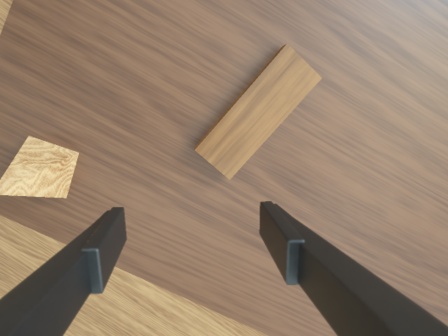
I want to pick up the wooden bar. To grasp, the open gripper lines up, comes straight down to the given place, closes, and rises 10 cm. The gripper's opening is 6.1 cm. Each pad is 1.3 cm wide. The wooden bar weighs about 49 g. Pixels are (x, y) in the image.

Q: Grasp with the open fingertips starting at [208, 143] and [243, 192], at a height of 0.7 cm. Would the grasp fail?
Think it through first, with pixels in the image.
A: Way in: a finger hits the wooden bar at [212, 135].
Answer: Yes
